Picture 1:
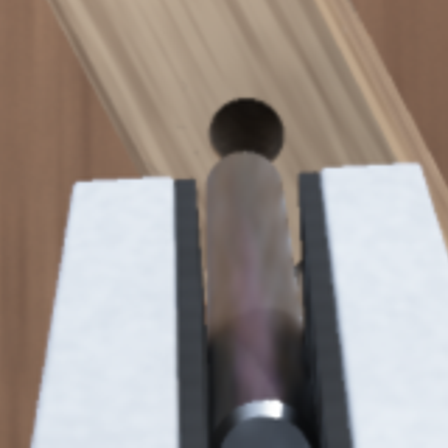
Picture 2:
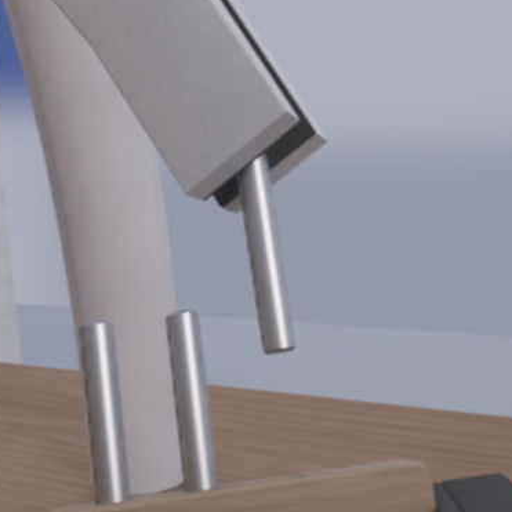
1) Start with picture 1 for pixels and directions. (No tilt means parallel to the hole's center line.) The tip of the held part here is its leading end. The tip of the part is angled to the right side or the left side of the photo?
It is angled to the left side.

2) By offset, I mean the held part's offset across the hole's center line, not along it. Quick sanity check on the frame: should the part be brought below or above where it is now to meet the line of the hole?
Below

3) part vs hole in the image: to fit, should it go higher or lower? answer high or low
low
